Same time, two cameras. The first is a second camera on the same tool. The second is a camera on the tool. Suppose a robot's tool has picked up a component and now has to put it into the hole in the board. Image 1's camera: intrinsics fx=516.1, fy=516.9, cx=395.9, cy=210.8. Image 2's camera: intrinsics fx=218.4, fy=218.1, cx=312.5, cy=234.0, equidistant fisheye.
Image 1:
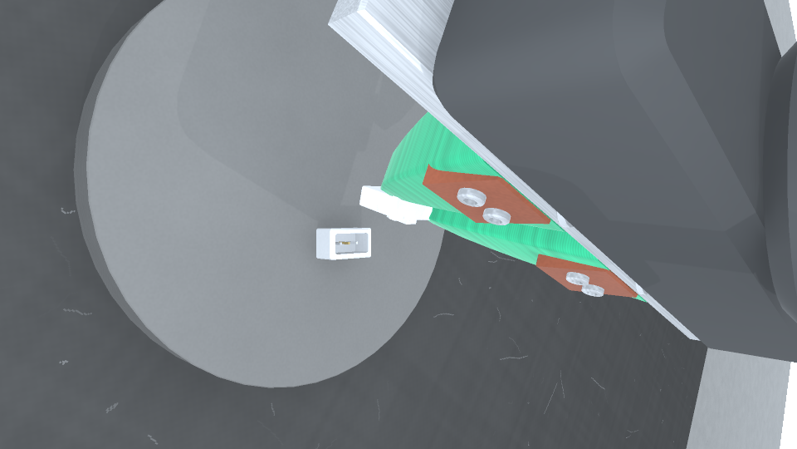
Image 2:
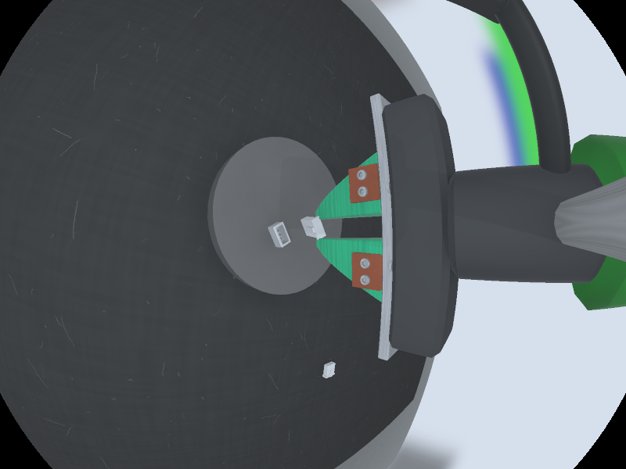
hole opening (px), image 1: (352, 243)
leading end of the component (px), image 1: (376, 195)
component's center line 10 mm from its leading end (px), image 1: (400, 204)
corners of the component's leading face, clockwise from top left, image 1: (361, 185), (393, 186), (390, 205), (358, 205)
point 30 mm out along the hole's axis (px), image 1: (427, 247)
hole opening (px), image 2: (282, 234)
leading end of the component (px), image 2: (306, 226)
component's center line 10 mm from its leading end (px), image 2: (314, 227)
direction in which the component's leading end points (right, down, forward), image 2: [-0.51, -0.11, 0.85]
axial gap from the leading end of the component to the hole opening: 10 mm
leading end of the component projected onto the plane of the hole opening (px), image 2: (297, 226)
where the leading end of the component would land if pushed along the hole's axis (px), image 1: (353, 196)
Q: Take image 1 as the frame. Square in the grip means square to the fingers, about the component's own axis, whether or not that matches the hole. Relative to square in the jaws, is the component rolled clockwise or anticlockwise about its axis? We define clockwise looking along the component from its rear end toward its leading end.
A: anticlockwise
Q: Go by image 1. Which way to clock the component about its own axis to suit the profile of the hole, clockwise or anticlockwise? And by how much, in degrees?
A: 1° clockwise
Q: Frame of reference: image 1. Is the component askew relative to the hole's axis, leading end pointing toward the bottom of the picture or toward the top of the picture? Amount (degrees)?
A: 15° up
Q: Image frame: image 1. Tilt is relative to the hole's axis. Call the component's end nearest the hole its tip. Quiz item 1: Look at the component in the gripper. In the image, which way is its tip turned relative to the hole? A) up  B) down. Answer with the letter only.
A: A
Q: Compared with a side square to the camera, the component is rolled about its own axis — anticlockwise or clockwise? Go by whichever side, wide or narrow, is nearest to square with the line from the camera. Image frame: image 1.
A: anticlockwise
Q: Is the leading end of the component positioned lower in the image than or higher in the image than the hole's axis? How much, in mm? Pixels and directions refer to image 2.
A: 5 mm higher
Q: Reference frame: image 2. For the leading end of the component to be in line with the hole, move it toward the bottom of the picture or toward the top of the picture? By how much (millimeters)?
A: 5 mm down
